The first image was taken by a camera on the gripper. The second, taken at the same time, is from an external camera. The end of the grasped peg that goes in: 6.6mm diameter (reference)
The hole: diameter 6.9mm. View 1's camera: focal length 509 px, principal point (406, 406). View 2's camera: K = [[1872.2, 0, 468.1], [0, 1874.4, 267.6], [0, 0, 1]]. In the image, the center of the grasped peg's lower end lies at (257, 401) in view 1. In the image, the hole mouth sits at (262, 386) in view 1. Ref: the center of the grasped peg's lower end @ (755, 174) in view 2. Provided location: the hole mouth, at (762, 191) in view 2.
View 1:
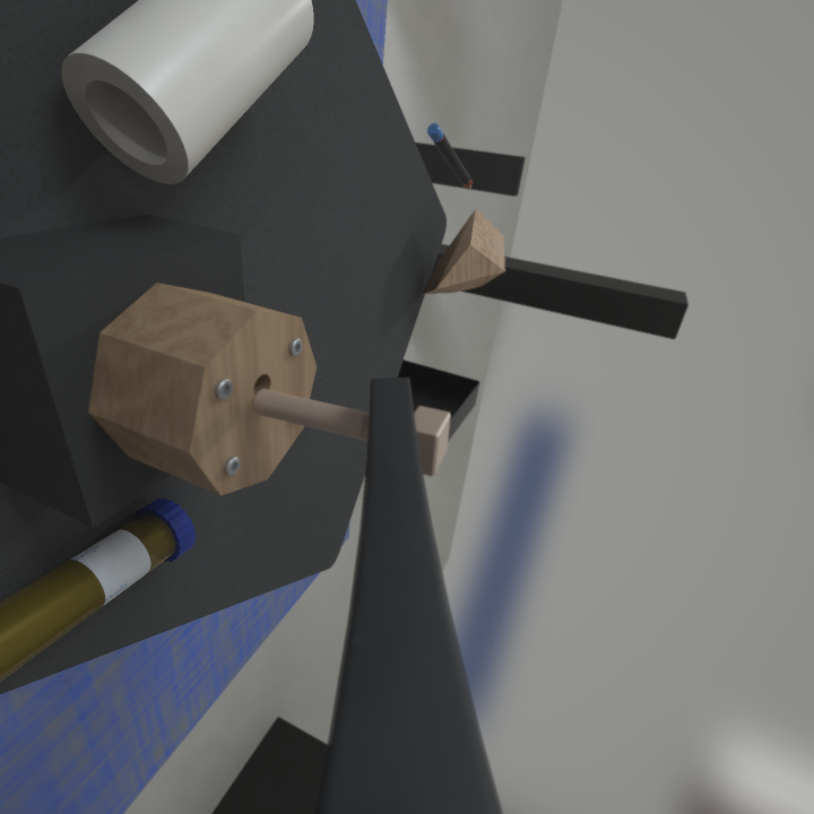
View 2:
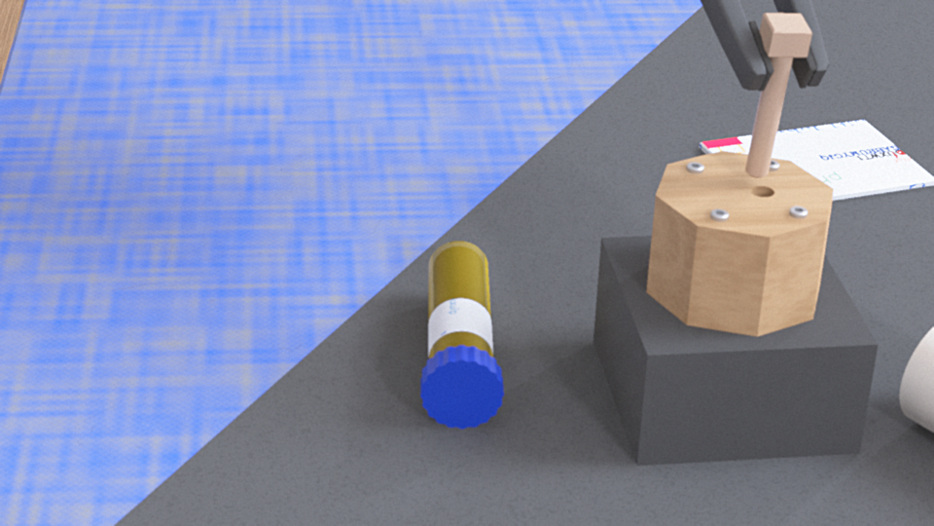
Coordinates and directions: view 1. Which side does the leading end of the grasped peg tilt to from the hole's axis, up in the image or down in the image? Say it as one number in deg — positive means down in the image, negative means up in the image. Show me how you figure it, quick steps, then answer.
Leading end at (257, 401)
30 mm back along its center line: (369, 427)
If it were straight, that would be at (364, 437)
The difference has a component of 11.5 px up in the image
At about 4.35 px/mm, that's 11.5 / 4.35 = 2.6 mm
Its rear end leans asin(2.6 / 30) = 5° that way, so its leading end points down in the image
Final answer: 5

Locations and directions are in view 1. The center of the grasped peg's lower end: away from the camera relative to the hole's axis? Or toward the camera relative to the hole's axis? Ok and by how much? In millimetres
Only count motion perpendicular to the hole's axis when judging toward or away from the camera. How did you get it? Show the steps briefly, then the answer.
View 1: leading end at (257, 401), hole at (262, 386)
View 2: leading end at (755, 174), hole at (762, 191)
Let g be the gap along the axis, d the offset away from view 1's camera, and s the offset downward in view 1
s ≈ 3.8 mm
In view 1 it looks 0.0 mm out along the axis: 0.83 g + 0.56 d - 0.01 s = 0.0
In view 2 it looks 4.6 mm out along the axis: 0.89 g - 0.44 d + 0.14 s = 4.6
Solving: g = 2.7 mm, d = -3.9 mm
Final answer: toward, 3.9 mm

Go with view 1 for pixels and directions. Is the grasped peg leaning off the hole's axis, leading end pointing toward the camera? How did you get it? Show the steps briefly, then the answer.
If it were straight, the grasped peg would be seen about 56° from end-on
It's seen about 59° from end-on
Its rear end leans 59 - 56 = 3° away from the camera, so its leading end points toward the camera
Final answer: yes
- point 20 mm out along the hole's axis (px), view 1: (329, 409)
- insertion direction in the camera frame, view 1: [-0.91, -0.28, 0.31]
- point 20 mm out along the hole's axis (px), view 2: (770, 126)
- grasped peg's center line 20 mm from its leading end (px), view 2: (768, 112)
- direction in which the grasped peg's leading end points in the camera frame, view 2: [-0.09, 0.82, 0.57]
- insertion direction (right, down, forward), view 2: [-0.03, 0.86, 0.50]
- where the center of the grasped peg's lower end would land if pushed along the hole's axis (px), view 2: (754, 182)
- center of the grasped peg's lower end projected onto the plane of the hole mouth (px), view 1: (248, 398)

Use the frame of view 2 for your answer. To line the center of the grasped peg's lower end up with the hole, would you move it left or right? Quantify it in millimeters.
right, 2.3 mm

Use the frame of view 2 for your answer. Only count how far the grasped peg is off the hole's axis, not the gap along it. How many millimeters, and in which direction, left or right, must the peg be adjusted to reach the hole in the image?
2.3 mm, right
